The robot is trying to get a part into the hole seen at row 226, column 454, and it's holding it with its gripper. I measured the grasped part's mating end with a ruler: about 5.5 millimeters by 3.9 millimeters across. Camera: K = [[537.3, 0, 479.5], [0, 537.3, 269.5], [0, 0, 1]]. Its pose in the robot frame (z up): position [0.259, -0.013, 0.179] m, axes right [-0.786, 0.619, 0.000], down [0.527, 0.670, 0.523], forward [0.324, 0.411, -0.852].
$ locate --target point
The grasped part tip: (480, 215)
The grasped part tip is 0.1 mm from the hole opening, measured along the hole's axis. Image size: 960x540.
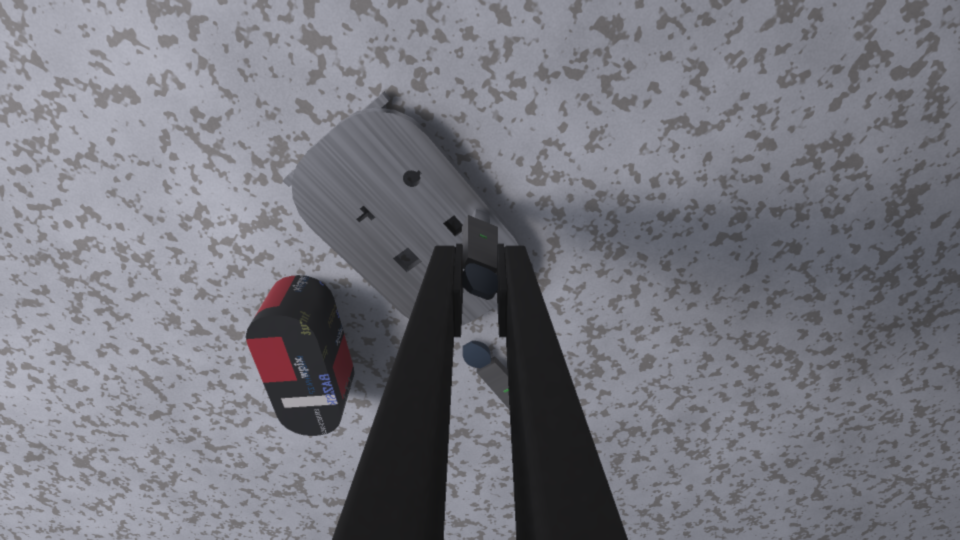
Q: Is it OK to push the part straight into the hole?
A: No. Twist the part 27° clockwise, as seen from its rear end. Shift the part 8.8 mm left and 4.5 mm farther from the camera. Then push it straight in.
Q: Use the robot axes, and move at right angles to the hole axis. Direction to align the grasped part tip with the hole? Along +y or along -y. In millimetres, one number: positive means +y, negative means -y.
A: -2.4
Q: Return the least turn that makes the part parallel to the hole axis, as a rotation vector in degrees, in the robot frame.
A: [0, 0, 0]
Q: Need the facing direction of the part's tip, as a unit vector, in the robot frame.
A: [0.00, 0.00, -1.00]
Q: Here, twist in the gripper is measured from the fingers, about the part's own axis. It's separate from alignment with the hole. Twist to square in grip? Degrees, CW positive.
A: -24°
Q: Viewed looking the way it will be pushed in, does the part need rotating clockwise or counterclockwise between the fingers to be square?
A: counterclockwise
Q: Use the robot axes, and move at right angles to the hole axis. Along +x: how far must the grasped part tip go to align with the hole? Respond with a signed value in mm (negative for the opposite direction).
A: 9.6
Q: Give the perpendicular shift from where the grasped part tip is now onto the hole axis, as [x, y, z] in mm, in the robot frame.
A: [9.6, -2.4, 0.0]
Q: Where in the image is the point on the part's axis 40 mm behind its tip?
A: (480, 276)
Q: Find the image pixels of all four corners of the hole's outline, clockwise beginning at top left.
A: (444, 223), (454, 216), (465, 228), (455, 235)
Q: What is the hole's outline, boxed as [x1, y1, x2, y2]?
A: [444, 216, 465, 235]
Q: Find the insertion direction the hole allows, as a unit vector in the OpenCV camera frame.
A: [0.00, -0.52, 0.85]
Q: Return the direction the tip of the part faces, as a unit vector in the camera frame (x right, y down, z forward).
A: [0.00, -0.52, 0.85]
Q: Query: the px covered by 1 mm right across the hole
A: 2.8
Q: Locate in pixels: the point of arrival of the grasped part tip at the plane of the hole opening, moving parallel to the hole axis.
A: (480, 215)
